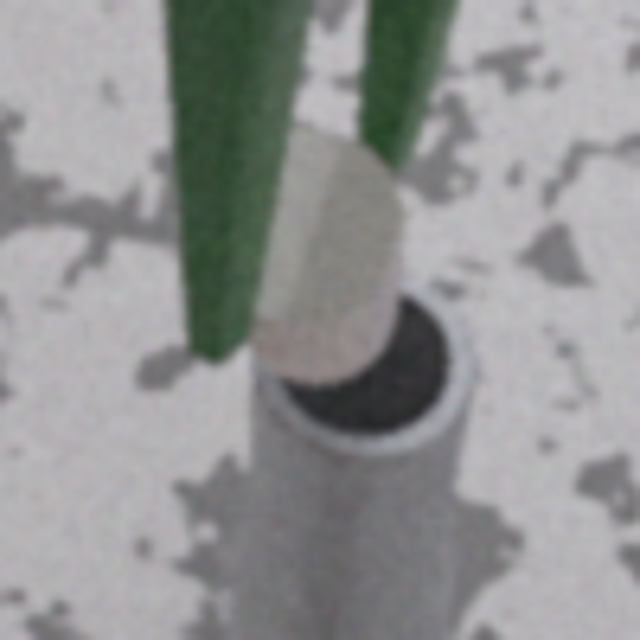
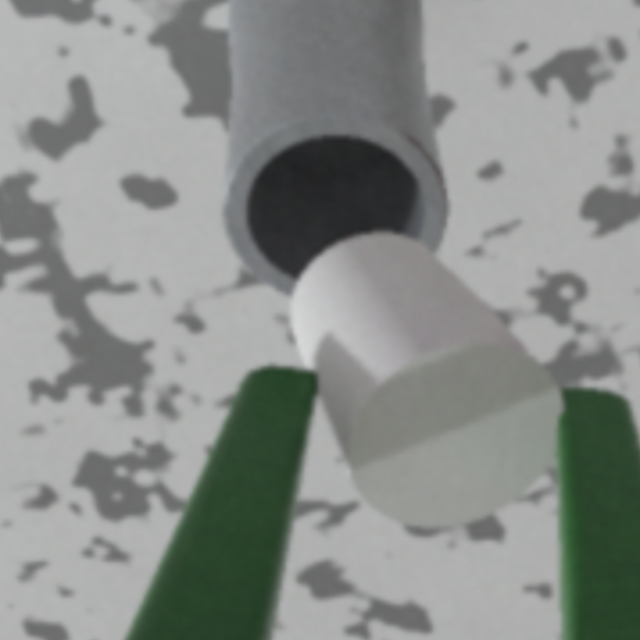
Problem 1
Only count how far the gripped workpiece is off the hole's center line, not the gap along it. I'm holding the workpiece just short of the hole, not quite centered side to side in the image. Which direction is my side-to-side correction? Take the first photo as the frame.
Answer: Rightward.
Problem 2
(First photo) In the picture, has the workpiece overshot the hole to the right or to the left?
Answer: It has overshot to the left.
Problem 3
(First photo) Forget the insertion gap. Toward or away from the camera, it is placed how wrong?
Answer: Too much toward the camera
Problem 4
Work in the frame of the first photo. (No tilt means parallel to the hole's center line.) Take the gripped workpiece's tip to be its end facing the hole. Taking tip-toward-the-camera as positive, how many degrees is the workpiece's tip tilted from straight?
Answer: -13.6 degrees
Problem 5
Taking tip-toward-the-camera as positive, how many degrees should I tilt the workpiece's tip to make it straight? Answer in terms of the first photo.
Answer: 13.6 degrees
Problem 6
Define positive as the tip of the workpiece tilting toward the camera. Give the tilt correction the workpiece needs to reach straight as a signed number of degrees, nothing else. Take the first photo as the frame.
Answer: 13.6
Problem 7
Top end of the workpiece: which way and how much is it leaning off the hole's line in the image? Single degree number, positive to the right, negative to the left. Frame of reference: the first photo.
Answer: -3.8°
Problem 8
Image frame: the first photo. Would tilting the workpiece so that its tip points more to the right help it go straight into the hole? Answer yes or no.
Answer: no
